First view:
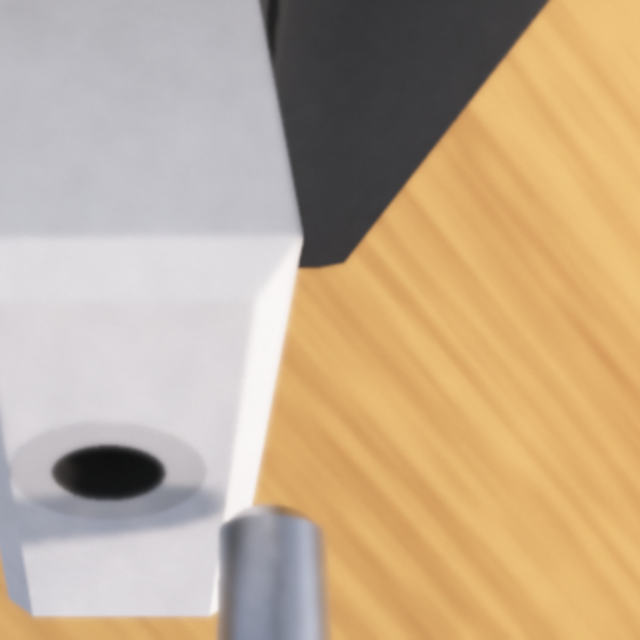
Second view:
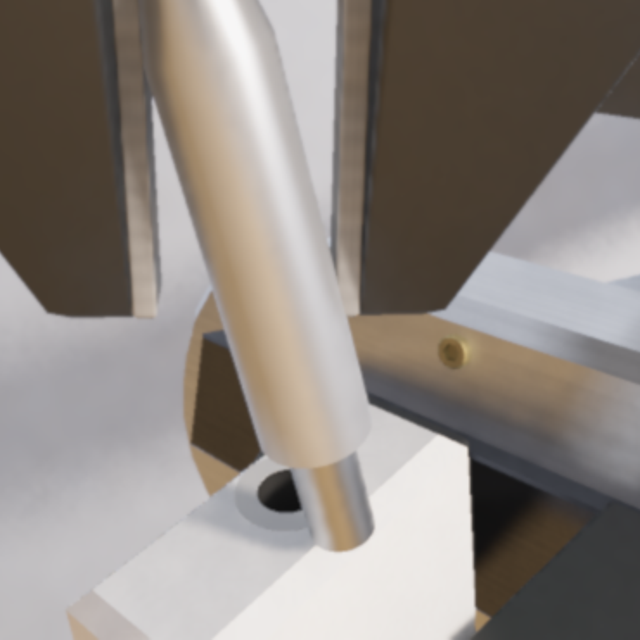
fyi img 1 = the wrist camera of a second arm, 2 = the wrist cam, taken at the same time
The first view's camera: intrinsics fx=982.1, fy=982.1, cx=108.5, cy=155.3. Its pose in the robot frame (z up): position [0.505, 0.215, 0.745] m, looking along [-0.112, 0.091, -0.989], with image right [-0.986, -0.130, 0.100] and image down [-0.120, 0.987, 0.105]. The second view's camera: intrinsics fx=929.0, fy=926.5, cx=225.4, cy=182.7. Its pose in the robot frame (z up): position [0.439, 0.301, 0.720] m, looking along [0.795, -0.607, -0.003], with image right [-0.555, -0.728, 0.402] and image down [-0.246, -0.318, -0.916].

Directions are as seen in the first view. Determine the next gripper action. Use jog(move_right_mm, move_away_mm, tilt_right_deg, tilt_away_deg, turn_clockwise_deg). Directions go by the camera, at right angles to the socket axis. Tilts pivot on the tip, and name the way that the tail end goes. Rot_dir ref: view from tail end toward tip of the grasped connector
jog(-8.3, -2.9, 6, -5, 0)
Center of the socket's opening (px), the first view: (108, 473)
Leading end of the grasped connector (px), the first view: (272, 519)
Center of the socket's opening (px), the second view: (289, 490)
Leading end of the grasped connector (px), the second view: (344, 534)
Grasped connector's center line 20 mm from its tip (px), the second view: (288, 333)
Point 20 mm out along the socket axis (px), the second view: (262, 301)
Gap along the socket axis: 1.4 mm
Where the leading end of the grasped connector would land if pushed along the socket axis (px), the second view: (346, 547)
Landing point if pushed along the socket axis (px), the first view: (268, 493)
